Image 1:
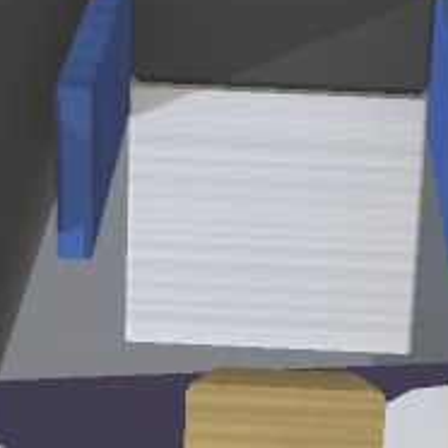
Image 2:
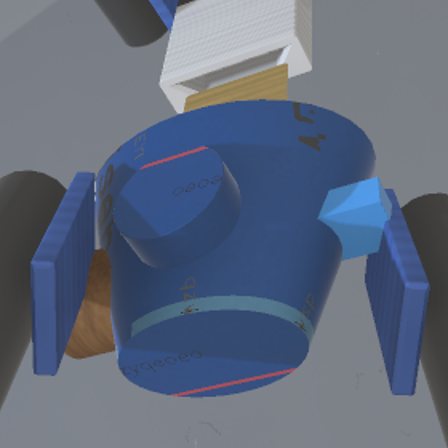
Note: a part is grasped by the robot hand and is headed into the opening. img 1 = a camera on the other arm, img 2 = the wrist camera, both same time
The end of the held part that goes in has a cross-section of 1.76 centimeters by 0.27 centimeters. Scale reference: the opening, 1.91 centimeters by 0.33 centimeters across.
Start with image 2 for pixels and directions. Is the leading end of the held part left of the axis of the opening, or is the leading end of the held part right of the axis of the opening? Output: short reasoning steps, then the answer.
Tip at (239, 85), opening at (234, 76)
Gap along the axis ≈ 4.7 mm
Pushed straight in, it lands at (241, 67)
Its miss has a component of 6.1 px right
Scale that way ≈ 6.17 px/mm
Offset = 6.1 / 6.17 = 1.0 mm
Answer: Right

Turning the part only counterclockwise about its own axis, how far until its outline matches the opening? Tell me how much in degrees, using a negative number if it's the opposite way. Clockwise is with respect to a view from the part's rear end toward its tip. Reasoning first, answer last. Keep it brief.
Across its tip, its midline runs from (194, 100) to (286, 69)
Matched to the opening, that would run from (194, 100) to (286, 69)
So it's rolled about 0°
Answer: 0

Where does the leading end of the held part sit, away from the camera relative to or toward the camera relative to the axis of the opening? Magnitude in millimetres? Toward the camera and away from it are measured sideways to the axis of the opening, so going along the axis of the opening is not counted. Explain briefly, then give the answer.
Image 2: tip at (239, 85), opening at (234, 76)
Image 1: tip at (286, 378), opening at (268, 322)
Let g be the gap along the axis, d the offset away from image 2's camera, and s the offset to the right in image 2
s ≈ 1.0 mm
In image 2 it looks 1.3 mm out along the axis: 0.6 g + 0.8 d = 1.3
In image 1 it looks 4.6 mm out along the axis: 0.83 g - 0.48 d - 0.28 s = 4.6
Solving: g = 4.8 mm, d = -1.9 mm
Answer: 1.9 mm toward
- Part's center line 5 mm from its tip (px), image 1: (284, 428)
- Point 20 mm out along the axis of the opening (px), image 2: (225, 159)
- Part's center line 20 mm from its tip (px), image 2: (230, 172)
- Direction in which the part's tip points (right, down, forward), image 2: [0.07, -0.62, 0.78]
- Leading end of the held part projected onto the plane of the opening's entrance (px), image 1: (289, 331)
